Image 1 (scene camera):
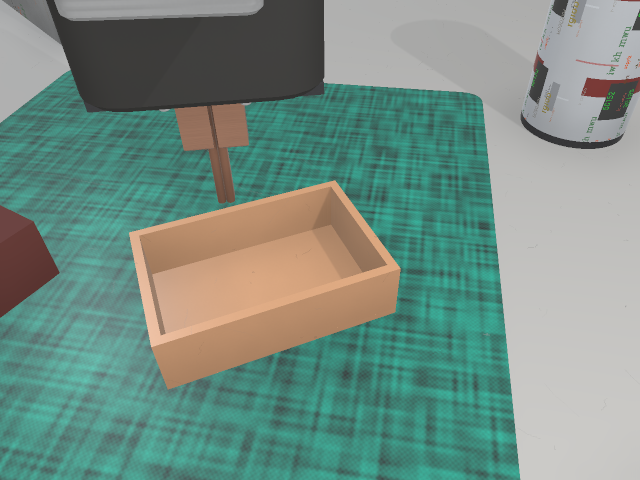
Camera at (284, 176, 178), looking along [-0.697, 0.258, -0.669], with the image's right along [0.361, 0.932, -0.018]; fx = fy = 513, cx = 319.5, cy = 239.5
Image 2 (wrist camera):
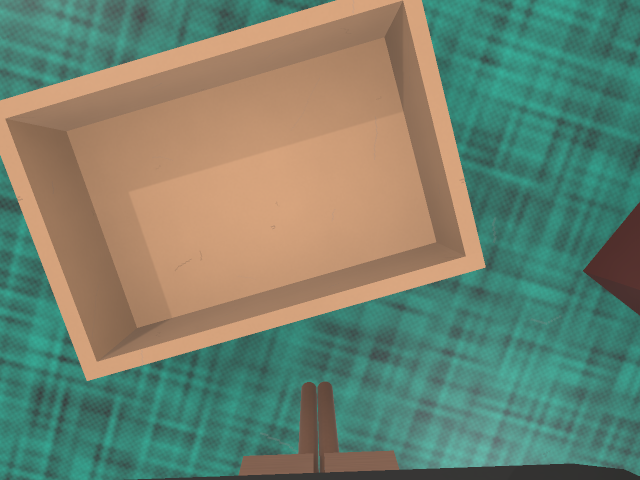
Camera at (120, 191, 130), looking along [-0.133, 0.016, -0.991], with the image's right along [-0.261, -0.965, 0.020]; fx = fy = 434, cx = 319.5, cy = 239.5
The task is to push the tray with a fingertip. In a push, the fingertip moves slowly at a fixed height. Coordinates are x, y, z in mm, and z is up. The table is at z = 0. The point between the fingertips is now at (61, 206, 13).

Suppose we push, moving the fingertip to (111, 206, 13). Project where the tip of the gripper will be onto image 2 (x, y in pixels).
(268, 231)

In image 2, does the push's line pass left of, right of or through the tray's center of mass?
Through it

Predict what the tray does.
It slides along with almost no turn.
